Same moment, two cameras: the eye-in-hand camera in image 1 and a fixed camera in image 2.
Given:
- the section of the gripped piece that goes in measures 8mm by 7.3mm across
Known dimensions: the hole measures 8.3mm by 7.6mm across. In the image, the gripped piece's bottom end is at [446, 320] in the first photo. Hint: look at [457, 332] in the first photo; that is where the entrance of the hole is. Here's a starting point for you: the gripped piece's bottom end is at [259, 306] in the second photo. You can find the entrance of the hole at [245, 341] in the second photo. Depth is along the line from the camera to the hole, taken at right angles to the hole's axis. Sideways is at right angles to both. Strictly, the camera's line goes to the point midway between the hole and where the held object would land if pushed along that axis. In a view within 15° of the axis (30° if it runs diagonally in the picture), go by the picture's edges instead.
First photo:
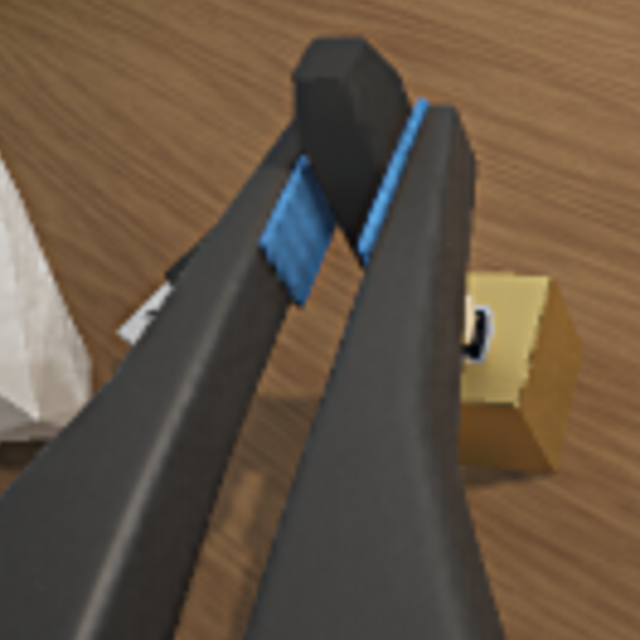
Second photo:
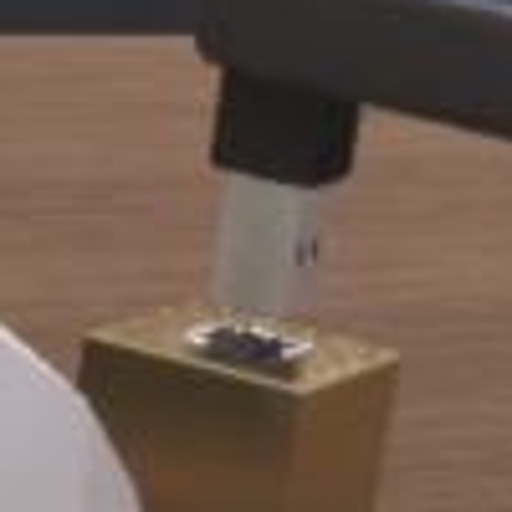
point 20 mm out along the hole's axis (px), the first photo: [404, 227]
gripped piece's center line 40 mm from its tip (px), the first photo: [334, 70]
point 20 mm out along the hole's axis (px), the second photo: [281, 119]
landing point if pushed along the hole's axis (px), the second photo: [253, 344]
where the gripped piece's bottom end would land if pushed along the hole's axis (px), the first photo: [455, 337]
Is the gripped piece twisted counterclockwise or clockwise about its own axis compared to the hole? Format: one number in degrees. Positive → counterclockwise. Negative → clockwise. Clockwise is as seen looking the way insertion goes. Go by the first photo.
3
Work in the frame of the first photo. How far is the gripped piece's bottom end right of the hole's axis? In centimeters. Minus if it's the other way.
-0.06
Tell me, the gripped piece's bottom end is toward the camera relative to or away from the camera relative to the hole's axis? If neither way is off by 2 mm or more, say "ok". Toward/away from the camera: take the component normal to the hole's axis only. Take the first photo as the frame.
ok
